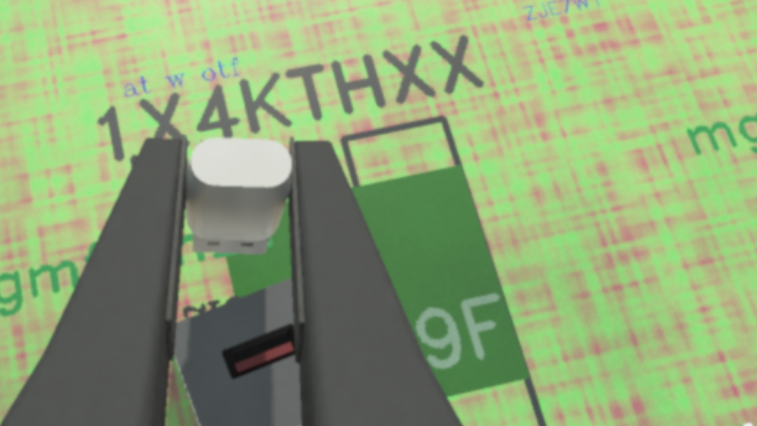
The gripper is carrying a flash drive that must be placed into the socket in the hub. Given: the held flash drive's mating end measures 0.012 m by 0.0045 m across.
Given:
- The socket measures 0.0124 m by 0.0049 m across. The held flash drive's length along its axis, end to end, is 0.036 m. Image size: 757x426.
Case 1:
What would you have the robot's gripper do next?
Swing the flash drive's top 3° left and 2° down in the image, pivoting on its tip. Roll it 22° counterclockwise, as seen from its top. Move the flash drive 5 mm right and 18 mm down in the image. Then push it straight in.
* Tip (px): (229, 240)
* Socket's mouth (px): (262, 351)
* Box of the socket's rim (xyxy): [220, 322, 304, 380]
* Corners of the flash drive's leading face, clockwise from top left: (193, 226), (265, 228), (265, 254), (192, 252)
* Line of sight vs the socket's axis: 7°
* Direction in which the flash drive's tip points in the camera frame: [-0.05, 0.37, 0.93]
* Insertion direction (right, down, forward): [0.00, 0.33, 0.94]
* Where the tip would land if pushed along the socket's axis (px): (229, 242)
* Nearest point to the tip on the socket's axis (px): (262, 350)
